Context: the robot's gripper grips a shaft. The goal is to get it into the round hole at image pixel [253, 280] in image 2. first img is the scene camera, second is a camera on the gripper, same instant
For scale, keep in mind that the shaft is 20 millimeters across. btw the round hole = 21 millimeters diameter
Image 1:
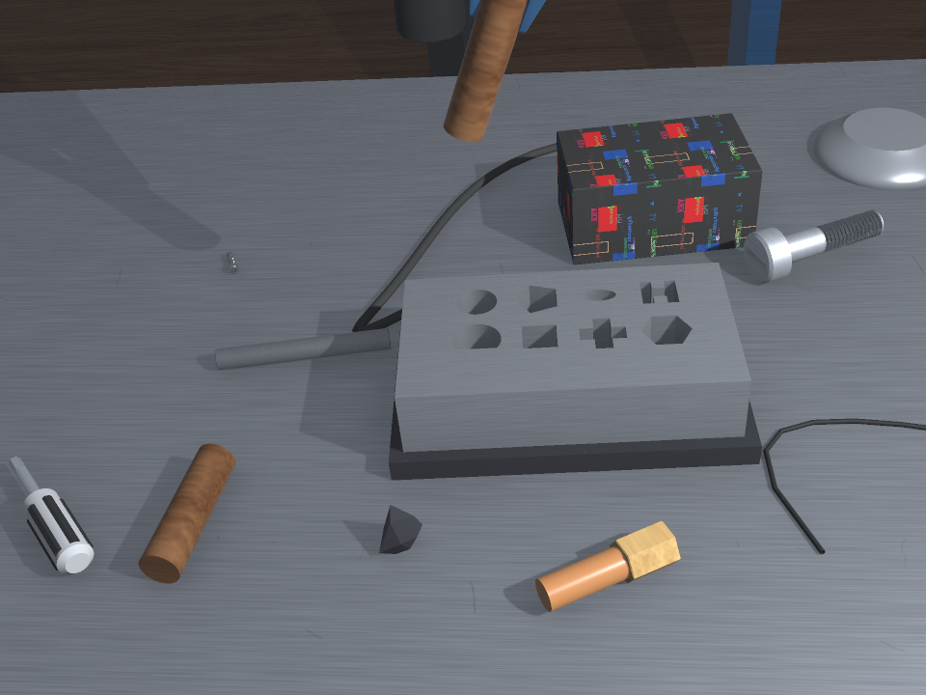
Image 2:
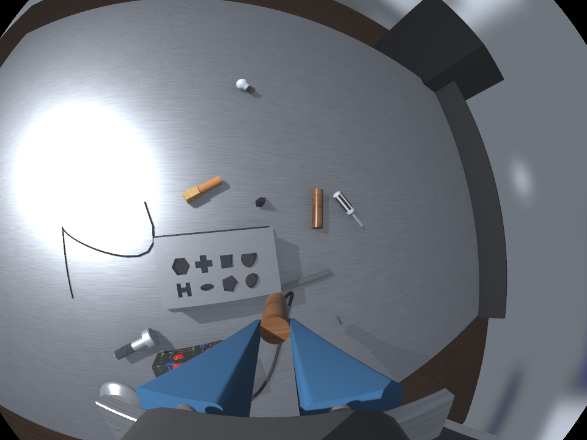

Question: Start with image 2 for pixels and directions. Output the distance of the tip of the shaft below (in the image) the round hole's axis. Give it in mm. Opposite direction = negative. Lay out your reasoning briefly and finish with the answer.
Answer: Tip at (276, 302), round hole at (253, 280)
Gap along the axis ≈ 92.3 mm
Pushed straight in, it lands at (254, 290)
Its miss has a component of 9.7 px down in the image
Scale that way ≈ 0.72 px/mm
Offset = 9.7 / 0.72 = 13.5 mm
Final answer: 13.5
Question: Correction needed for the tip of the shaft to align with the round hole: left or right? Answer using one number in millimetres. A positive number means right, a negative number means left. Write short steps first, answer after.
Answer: Tip at (276, 302), round hole at (253, 280)
Gap along the axis ≈ 92.3 mm
Pushed straight in, it lands at (254, 290)
Its miss has a component of 1.4 px right
Scale that way ≈ 0.72 px/mm
Offset = 1.4 / 0.72 = 1.9 mm
Final answer: -1.9
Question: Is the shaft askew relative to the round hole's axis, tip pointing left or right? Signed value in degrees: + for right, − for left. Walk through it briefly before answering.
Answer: Tip at (276, 302)
50 mm back along its center line: (275, 320)
If it were straight, that would be at (298, 314)
The difference has a component of 21.4 px left
At about 1.26 px/mm, that's 21.4 / 1.26 = 17.0 mm
Its back end leans asin(17.0 / 50) = 20° that way, so its tip points right
Final answer: 20
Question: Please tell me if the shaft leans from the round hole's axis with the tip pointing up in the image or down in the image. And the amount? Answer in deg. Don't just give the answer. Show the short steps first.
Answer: Tip at (276, 302)
50 mm back along its center line: (275, 320)
If it were straight, that would be at (298, 314)
The difference has a component of 4.7 px down in the image
At about 1.27 px/mm, that's 4.7 / 1.27 = 3.7 mm
Its back end leans asin(3.7 / 50) = 4° that way, so its tip points up in the image
Final answer: 4° up
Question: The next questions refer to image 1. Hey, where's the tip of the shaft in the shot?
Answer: (463, 130)
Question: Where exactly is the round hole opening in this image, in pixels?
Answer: (476, 301)
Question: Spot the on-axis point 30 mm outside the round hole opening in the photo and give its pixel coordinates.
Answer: (472, 254)
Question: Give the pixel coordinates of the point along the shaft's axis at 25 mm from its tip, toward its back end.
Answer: (478, 83)
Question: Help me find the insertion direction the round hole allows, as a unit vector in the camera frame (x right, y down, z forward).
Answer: [0.08, 0.76, 0.65]
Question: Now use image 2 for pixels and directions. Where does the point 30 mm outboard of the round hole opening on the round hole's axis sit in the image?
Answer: (258, 283)
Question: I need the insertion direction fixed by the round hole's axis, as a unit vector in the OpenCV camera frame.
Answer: [-0.39, 0.16, 0.91]
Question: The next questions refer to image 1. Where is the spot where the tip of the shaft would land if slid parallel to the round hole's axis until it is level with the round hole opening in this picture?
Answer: (477, 286)
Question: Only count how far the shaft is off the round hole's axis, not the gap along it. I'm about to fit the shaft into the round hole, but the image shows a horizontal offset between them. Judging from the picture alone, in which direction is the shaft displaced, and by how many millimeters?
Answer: Right, 0.8 mm.
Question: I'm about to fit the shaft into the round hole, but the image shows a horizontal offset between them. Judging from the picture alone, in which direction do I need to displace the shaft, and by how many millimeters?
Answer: Left, 0.8 mm.
